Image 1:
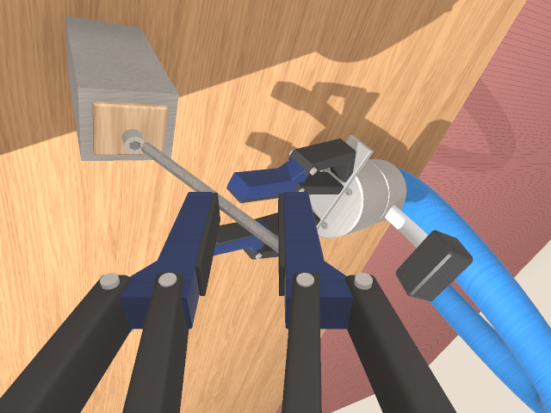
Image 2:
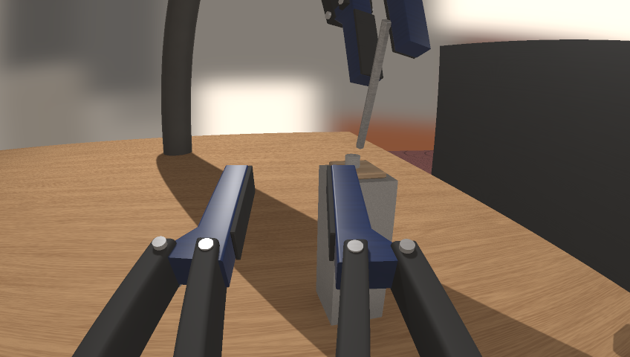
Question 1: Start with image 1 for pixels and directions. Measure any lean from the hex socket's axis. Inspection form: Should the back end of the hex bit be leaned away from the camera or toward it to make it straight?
The back end should be leaned 13.1° toward the camera.
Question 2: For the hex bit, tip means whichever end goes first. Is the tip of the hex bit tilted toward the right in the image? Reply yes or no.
no
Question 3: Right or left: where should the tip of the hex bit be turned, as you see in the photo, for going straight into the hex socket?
right
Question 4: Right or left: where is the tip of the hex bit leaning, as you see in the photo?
left
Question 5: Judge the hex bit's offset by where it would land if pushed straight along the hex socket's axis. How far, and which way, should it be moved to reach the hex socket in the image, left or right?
3 mm left
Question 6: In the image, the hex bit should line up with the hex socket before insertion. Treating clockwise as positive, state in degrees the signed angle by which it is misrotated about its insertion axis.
-14.7°
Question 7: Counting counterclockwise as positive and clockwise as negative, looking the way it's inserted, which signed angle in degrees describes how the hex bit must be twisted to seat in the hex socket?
-14.7°
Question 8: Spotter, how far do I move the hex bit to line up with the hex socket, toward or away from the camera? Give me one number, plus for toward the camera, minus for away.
-2 mm
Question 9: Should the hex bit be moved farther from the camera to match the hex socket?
Yes
